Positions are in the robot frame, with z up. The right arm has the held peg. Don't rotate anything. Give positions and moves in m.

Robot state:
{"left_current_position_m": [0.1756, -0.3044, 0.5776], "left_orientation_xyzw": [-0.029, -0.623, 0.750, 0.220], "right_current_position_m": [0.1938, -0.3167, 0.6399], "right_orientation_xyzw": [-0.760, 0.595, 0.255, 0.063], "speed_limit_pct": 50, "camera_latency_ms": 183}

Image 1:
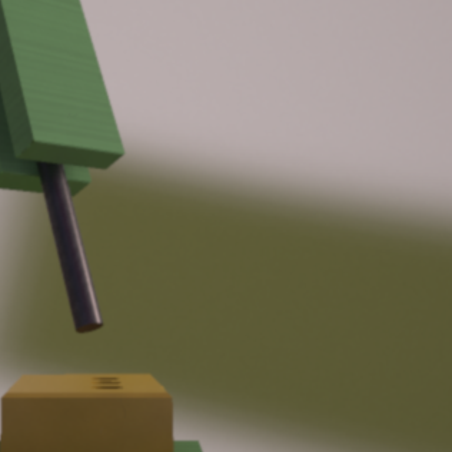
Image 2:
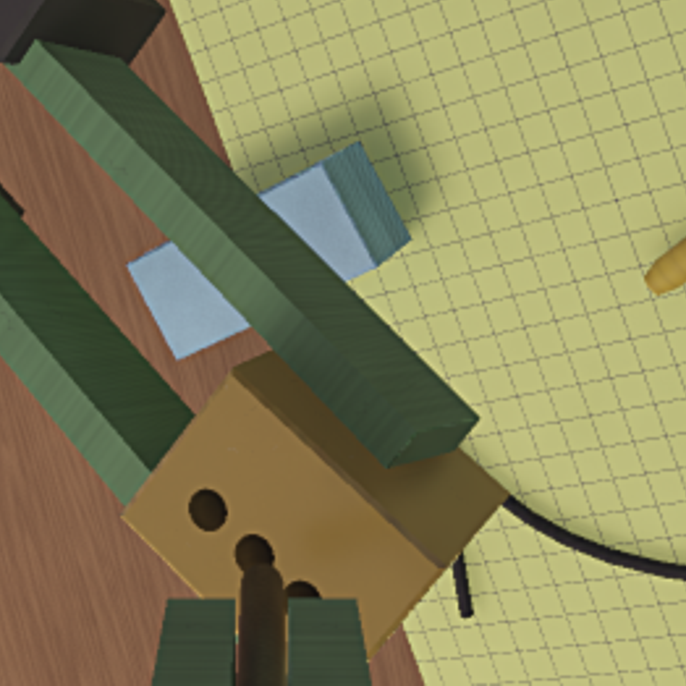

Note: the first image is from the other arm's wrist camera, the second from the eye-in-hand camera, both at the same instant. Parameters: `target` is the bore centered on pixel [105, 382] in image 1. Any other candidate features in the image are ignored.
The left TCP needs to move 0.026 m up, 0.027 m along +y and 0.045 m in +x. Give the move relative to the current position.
[0.0450, 0.0270, 0.0260]
